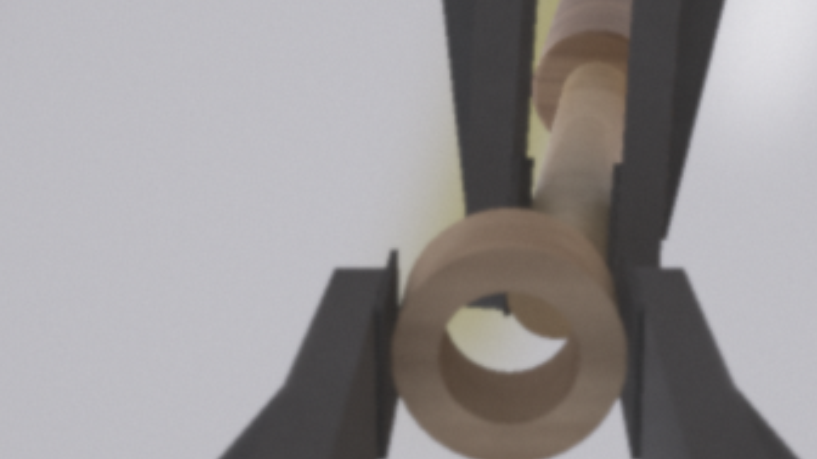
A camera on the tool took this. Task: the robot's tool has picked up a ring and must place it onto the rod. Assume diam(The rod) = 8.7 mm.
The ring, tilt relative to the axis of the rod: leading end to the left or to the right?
left
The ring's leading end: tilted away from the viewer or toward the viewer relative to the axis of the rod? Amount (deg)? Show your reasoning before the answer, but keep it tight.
If it were straight, the ring would be seen about 31° from end-on
It's seen about 20° from end-on
Its rear end leans 31 - 20 = 11° toward the viewer, so its leading end points away from the viewer
Answer: away, 11°
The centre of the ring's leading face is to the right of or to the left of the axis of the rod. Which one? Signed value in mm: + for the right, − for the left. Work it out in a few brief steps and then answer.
Leading end at [509, 310], rod at [554, 298]
Gap along the axis ≈ 3.0 mm
Pushed straight on, it lands at [513, 294]
Its miss has a component of 40.8 px to the left
Scale that way ≈ 11.01 px/mm
Offset = 40.8 / 11.01 = 3.7 mm
Answer: -3.7
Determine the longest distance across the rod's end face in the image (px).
95 px
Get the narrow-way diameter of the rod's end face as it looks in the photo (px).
82 px
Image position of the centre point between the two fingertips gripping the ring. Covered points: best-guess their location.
[509, 318]
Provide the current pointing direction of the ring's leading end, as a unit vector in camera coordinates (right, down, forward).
[0.00, -0.28, 0.96]
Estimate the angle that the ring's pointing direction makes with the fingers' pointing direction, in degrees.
0°
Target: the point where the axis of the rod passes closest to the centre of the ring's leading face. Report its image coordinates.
[551, 315]
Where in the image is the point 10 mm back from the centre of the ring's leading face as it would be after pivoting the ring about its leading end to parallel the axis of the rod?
[493, 370]
